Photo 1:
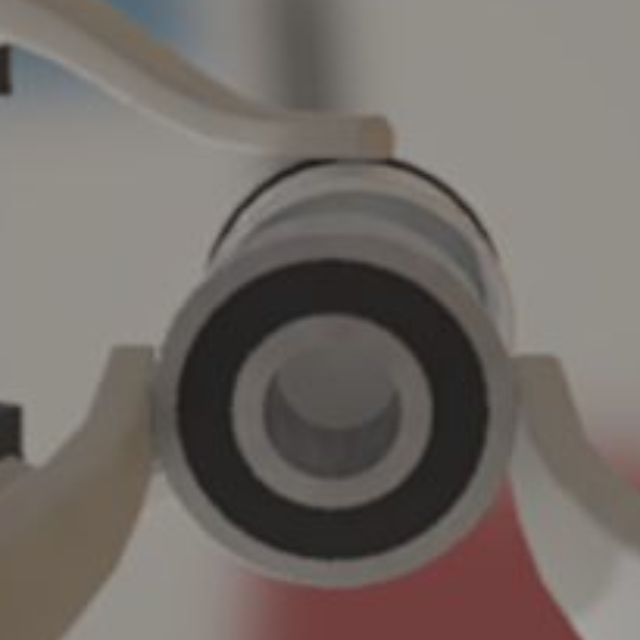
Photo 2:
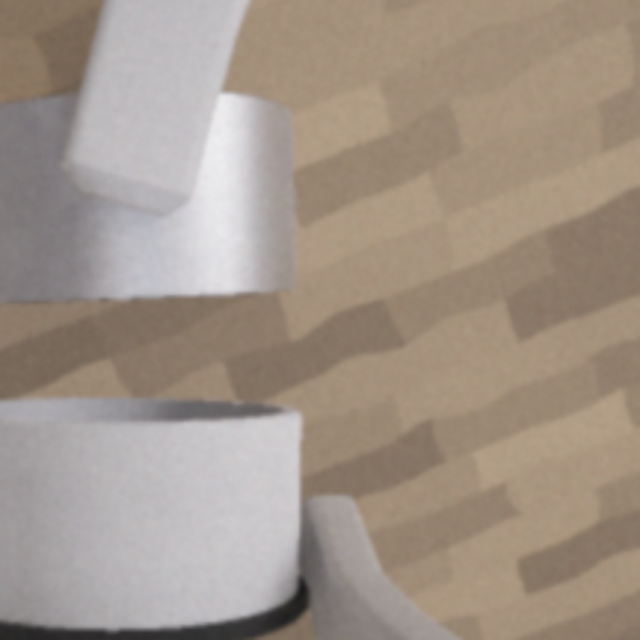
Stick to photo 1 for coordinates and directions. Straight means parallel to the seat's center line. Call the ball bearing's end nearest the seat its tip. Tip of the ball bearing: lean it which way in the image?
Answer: Left
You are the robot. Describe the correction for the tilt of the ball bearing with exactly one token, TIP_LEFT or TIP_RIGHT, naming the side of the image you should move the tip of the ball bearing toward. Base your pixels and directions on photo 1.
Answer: TIP_LEFT
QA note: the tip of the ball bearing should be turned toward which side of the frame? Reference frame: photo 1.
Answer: Left
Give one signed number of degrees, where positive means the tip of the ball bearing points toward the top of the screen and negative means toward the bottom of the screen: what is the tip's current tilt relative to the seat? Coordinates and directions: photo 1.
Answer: -3
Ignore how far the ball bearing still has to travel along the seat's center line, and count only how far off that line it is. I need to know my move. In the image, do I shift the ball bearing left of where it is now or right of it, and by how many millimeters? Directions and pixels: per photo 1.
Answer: Right of it, 2.4 mm
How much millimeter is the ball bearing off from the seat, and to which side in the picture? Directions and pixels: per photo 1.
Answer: 2.4 mm to the left
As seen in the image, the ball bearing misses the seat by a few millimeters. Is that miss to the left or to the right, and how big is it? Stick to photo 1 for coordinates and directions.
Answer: To the left, 2.4 mm
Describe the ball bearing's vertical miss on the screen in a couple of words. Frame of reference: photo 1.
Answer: Too far down
